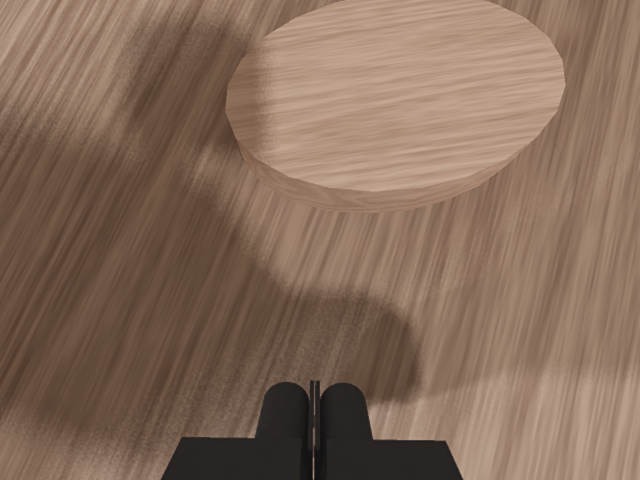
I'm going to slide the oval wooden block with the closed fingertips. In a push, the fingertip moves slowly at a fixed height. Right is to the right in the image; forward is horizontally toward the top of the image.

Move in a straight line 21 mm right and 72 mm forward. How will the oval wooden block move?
It slides along with almost no turn.

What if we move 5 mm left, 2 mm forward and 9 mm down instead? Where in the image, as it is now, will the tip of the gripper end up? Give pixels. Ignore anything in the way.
(297, 401)

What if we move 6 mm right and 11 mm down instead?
(334, 407)
